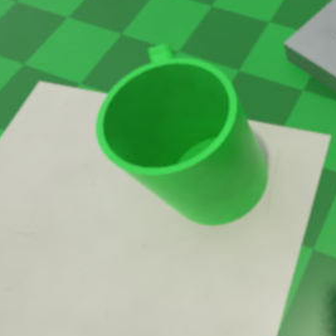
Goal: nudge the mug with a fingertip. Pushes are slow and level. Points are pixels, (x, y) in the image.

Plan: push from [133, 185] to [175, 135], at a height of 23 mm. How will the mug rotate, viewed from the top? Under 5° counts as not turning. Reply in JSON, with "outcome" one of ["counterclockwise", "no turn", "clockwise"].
{"outcome": "clockwise"}
